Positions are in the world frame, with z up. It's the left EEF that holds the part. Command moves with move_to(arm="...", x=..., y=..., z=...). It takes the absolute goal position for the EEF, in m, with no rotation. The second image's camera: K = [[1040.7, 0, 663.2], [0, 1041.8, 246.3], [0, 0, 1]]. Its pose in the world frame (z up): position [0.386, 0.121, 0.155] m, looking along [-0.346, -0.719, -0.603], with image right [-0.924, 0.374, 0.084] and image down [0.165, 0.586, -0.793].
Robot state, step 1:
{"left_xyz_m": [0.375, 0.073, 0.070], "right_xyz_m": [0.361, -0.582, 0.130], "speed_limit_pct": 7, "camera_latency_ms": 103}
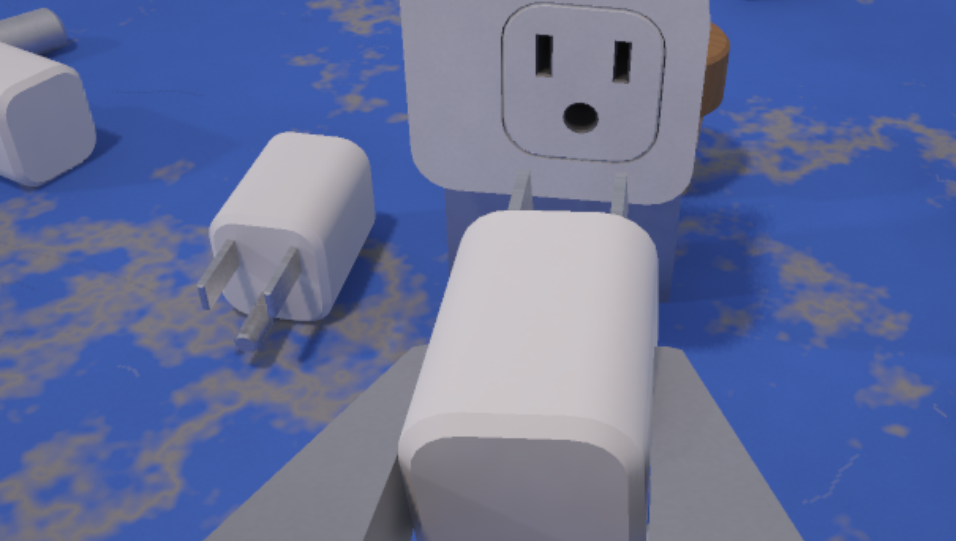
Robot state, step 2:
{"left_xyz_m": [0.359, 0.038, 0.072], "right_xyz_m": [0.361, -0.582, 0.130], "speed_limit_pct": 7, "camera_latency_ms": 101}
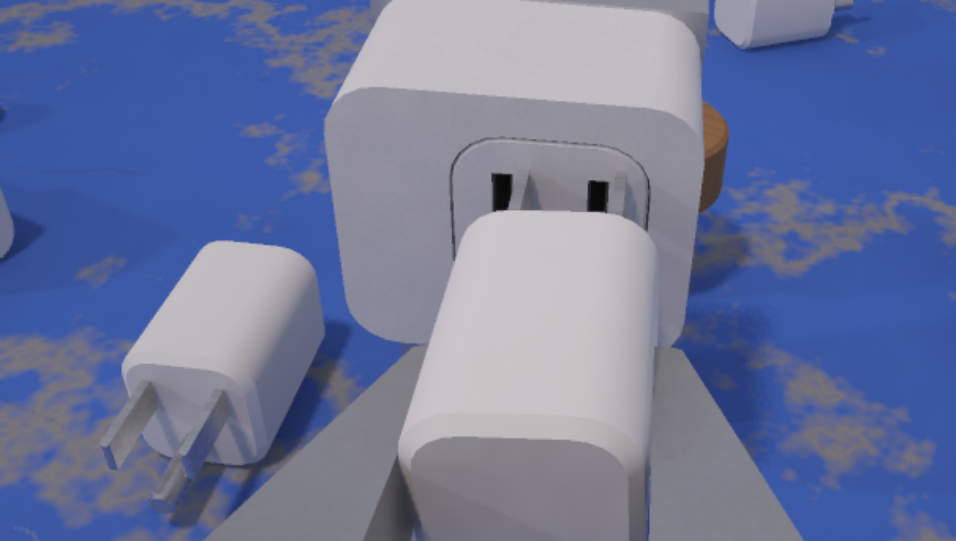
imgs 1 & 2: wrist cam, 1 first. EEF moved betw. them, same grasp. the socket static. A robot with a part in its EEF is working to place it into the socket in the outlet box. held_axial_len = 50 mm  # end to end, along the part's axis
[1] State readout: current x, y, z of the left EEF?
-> [0.359, 0.038, 0.072]

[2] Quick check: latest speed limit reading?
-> 7%

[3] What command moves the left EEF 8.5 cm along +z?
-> move_to(arm="left", x=0.359, y=0.038, z=0.157)
